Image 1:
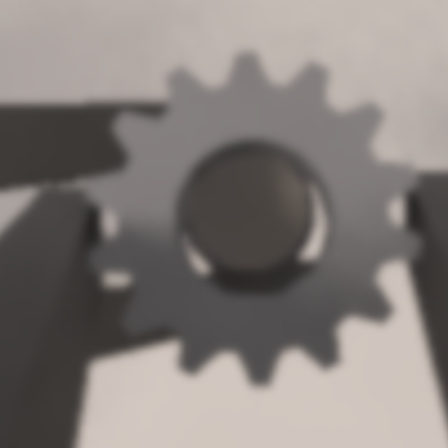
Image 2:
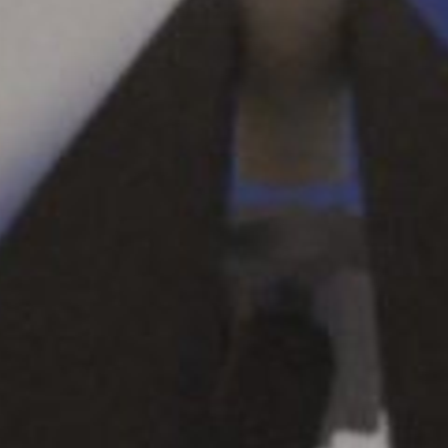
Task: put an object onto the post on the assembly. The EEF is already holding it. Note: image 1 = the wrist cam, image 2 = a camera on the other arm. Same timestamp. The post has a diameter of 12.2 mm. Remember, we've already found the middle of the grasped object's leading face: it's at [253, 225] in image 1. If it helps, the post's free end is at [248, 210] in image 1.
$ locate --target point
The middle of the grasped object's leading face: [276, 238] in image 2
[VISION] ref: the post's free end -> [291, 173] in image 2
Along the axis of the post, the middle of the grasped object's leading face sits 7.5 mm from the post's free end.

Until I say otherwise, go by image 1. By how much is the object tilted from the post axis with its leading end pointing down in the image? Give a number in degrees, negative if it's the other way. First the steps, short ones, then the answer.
Leading end at [253, 225]
10 mm back along its center line: [253, 221]
If it were straight, that would be at [254, 224]
The difference has a component of 3.6 px up in the image
At about 11.02 px/mm, that's 3.6 / 11.02 = 0.3 mm
Its rear end leans asin(0.3 / 10) = 2° that way, so its leading end points down in the image
Answer: 2

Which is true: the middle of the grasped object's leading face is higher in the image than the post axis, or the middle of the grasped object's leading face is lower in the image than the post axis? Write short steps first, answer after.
Leading end at [253, 225], post at [248, 210]
Gap along the axis ≈ 7.5 mm
Pushed straight on, it lands at [253, 225]
Its miss has a component of 15.1 px down in the image
Scale that way ≈ 9.84 px/mm
Offset = 15.1 / 9.84 = 1.5 mm
Answer: lower
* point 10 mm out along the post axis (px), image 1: [248, 208]
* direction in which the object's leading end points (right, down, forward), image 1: [-0.01, 0.06, 1.00]
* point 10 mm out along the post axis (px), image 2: [290, 261]
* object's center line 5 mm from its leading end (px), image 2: [277, 281]
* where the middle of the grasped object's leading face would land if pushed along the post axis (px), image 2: [277, 172]
